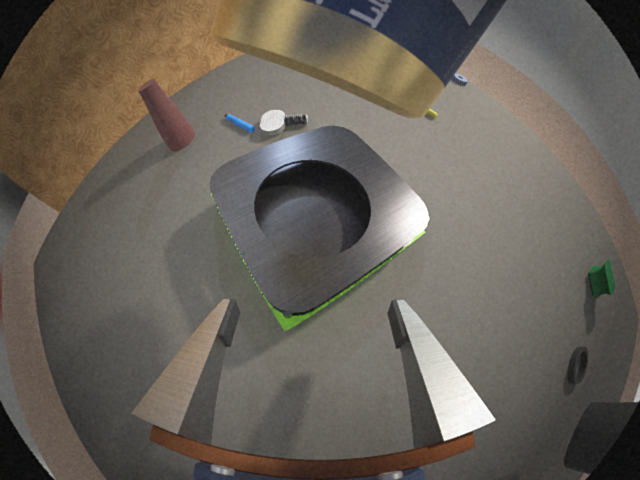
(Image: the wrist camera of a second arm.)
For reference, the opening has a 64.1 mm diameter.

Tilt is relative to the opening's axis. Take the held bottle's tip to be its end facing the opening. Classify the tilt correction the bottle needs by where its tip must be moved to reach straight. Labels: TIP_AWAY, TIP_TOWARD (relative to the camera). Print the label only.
TIP_AWAY
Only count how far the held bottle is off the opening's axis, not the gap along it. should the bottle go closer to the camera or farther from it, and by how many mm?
farther from the camera, 6 mm
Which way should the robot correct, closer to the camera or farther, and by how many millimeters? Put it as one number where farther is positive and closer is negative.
+6 mm
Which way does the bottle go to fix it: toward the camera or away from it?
Away from the camera, 6 mm.
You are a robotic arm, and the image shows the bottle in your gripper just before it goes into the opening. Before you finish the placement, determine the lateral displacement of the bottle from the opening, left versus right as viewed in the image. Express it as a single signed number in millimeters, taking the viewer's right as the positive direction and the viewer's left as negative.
-4 mm
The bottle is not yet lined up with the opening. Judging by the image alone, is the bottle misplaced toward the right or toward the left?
Toward the left
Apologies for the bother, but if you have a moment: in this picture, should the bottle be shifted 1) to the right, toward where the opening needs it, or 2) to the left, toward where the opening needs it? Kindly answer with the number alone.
1
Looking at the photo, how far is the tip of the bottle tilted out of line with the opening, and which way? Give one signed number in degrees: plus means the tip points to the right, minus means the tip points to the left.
-17°
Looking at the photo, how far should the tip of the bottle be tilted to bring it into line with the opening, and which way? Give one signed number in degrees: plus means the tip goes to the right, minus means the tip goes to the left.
17°
